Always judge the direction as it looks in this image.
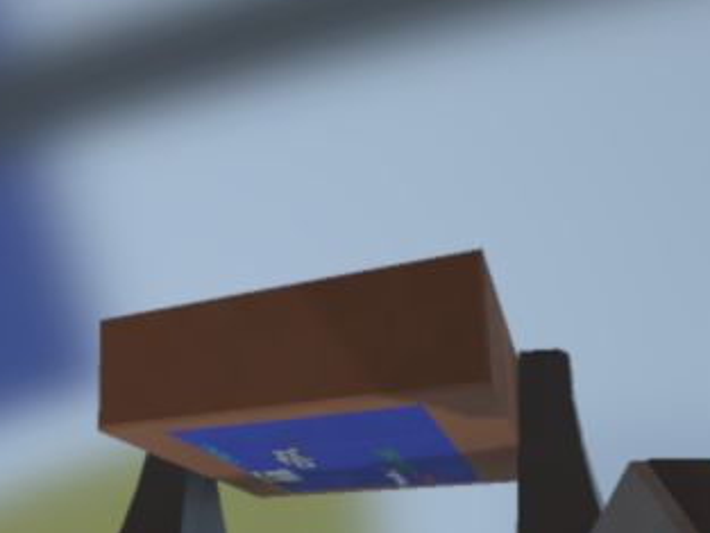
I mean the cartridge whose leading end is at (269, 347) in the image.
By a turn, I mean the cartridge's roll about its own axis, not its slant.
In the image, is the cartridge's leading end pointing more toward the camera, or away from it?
toward
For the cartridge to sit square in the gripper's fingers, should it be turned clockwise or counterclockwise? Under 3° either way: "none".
clockwise
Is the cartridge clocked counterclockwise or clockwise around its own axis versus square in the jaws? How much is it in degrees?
counterclockwise, 5°
